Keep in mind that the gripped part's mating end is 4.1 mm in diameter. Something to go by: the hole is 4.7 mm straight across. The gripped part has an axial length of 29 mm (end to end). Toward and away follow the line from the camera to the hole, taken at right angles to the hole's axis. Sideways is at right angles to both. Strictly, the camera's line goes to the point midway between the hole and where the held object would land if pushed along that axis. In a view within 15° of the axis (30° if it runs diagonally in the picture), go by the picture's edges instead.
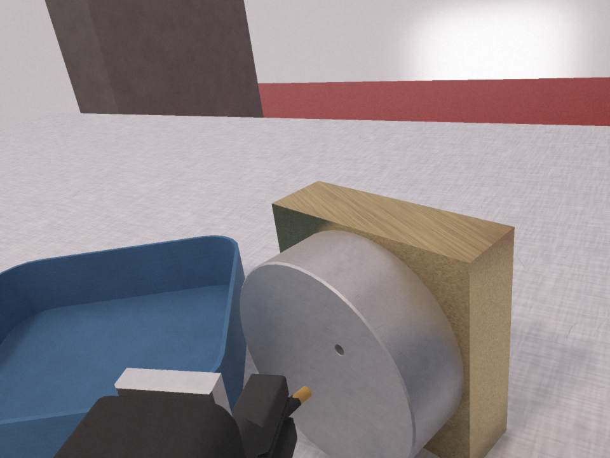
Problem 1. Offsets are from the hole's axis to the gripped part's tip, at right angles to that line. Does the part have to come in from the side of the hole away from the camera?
No

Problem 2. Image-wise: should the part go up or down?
Up
